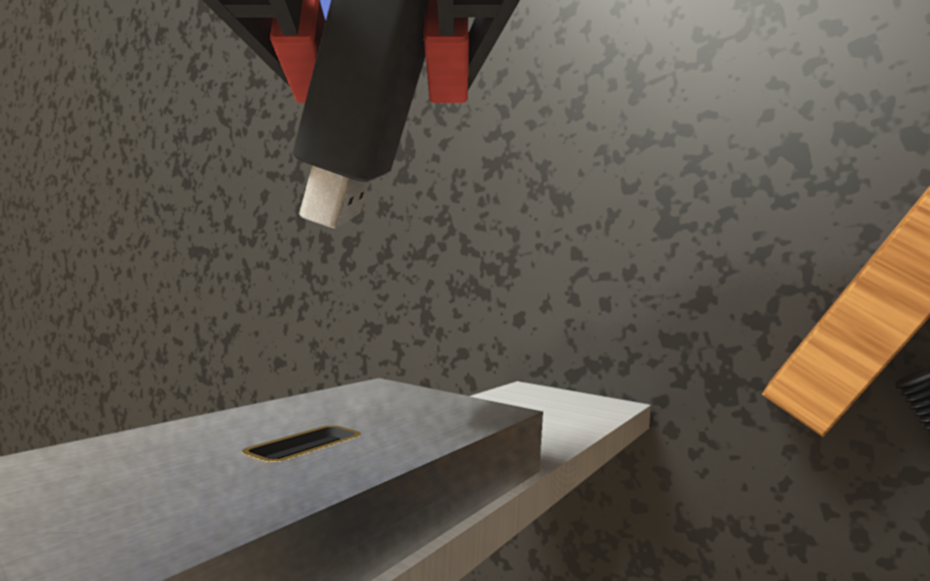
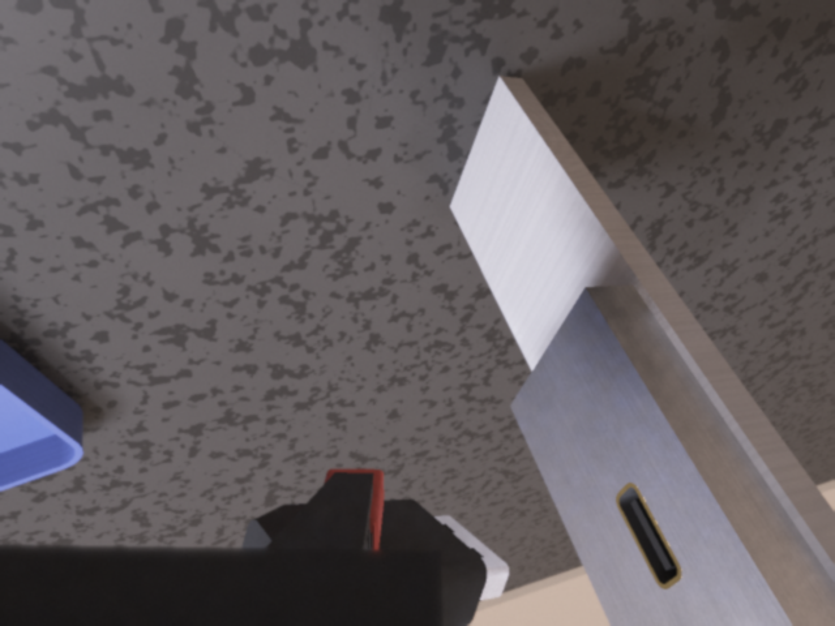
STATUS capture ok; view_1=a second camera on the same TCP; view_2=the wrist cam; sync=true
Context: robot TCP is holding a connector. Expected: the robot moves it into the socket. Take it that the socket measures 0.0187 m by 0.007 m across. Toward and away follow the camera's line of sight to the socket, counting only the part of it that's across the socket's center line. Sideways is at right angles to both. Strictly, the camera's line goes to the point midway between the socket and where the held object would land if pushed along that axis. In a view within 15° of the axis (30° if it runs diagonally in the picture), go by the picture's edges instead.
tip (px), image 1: (332, 214)
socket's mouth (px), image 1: (305, 441)
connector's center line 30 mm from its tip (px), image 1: (383, 32)
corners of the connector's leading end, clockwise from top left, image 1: (296, 216), (328, 201), (361, 213), (335, 229)
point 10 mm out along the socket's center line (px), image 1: (308, 382)
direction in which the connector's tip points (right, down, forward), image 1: [-0.33, 0.91, 0.27]
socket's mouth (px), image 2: (646, 534)
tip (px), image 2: (472, 554)
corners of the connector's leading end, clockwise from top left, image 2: (447, 512), (511, 567), (500, 599), (437, 542)
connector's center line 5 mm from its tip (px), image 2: (452, 556)
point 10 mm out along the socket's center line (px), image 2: (606, 543)
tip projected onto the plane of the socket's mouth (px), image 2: (637, 517)
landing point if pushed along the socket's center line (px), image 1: (321, 436)
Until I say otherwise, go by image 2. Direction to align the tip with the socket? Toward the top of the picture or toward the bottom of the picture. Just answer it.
down
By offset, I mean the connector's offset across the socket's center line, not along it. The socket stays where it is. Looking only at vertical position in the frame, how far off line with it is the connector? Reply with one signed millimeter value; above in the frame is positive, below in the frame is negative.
+3 mm
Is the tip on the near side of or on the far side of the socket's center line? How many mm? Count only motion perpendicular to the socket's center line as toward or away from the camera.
far side, 1 mm
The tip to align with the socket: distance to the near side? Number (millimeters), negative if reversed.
1
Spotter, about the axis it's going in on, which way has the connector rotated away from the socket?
Counterclockwise
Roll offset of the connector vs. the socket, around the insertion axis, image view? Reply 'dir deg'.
ccw 32
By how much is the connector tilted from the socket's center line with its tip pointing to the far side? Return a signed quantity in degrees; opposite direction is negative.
21
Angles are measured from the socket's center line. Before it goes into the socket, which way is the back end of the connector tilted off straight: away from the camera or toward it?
The back end is tilted 21° toward the camera.
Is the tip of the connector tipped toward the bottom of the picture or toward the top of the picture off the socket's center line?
down
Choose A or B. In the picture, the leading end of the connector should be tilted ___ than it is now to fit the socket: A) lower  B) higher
B
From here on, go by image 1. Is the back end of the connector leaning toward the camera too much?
Yes
